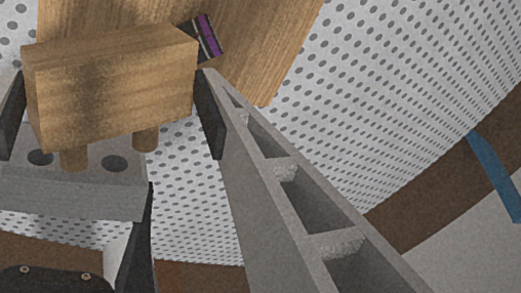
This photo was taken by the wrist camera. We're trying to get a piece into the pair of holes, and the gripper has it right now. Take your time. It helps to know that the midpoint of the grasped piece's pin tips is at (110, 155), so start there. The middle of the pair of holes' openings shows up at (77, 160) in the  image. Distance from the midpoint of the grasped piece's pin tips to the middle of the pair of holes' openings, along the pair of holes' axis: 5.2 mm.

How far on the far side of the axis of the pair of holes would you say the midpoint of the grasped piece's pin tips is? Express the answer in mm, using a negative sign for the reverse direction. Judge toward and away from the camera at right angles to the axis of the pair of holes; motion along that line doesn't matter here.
-2
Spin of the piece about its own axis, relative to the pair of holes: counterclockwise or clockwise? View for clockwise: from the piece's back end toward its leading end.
Counterclockwise
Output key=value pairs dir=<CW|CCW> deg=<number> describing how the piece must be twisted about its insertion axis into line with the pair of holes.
dir=CW deg=23
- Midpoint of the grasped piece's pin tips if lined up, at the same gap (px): (78, 148)
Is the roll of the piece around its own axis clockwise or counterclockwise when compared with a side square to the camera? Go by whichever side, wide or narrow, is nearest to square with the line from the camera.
Counterclockwise
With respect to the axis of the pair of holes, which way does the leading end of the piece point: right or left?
Right
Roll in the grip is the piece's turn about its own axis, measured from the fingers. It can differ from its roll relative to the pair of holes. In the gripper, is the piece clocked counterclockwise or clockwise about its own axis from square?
Counterclockwise
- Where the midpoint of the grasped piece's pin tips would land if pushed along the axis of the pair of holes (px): (109, 167)
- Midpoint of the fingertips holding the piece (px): (110, 83)
